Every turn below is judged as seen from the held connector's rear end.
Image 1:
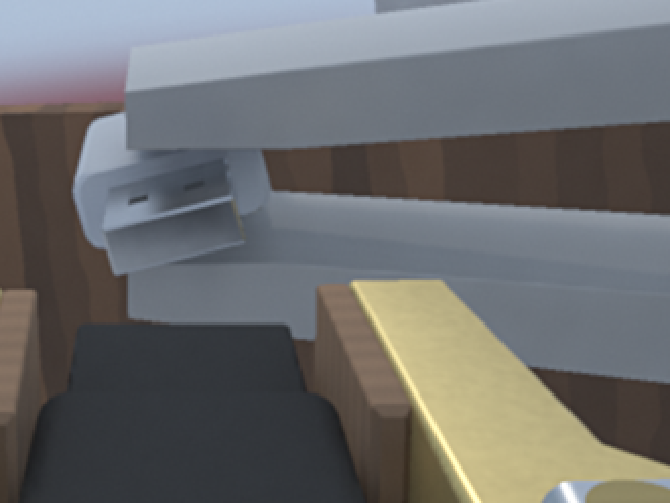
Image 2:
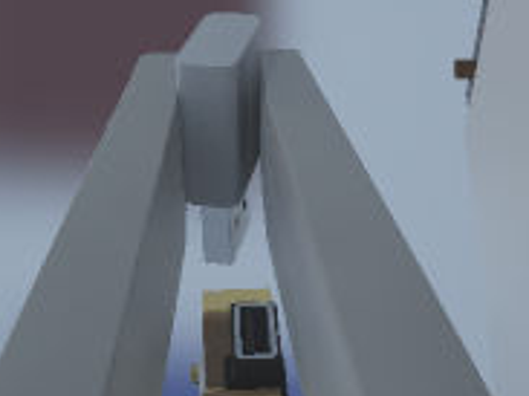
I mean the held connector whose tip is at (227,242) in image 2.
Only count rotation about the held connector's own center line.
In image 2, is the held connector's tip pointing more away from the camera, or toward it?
Away
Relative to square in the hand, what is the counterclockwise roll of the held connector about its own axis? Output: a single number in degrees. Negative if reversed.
-14.8
